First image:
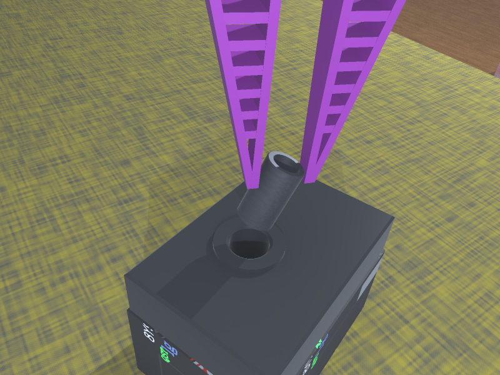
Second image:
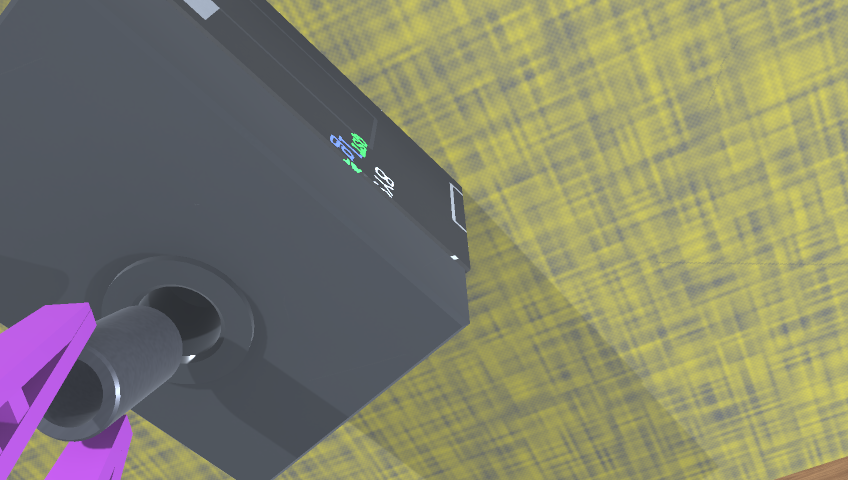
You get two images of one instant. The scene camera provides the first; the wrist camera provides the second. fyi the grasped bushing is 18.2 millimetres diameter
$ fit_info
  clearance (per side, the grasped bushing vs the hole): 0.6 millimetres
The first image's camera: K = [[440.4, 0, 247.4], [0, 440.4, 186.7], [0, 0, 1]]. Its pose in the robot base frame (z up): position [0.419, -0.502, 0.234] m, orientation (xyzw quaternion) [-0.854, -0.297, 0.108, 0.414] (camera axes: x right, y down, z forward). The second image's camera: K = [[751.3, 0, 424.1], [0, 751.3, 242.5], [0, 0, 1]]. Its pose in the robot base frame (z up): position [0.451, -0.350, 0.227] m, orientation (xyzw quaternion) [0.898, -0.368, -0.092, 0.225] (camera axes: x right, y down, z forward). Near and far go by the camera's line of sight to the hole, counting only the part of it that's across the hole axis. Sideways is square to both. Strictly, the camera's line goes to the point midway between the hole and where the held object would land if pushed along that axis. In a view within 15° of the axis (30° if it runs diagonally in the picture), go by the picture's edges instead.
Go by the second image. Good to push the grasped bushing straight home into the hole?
No. Tilt the grasped bushing's tail end 13 deg right and 18 deg away from the camera, pivoting on its tip. Move the grasped bushing 4.7 mm right. Then push it straight in.
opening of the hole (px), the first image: (249, 241)
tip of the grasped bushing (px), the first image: (254, 216)
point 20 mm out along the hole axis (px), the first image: (252, 210)
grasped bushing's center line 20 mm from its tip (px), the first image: (274, 184)
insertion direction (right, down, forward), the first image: [-0.06, 0.77, 0.63]
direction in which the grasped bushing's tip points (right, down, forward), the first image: [-0.42, 0.75, 0.51]
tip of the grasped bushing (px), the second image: (140, 347)
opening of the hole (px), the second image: (177, 325)
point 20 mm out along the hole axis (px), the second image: (149, 379)
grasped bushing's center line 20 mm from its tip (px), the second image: (98, 373)
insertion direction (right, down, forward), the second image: [0.00, -0.47, 0.88]
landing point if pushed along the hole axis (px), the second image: (158, 316)
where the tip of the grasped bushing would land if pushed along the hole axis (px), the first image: (253, 234)
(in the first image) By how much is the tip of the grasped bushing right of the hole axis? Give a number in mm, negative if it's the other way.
1.4
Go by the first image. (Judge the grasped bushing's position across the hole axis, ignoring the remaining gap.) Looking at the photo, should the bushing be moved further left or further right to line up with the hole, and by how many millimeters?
Further left, 1.4 mm
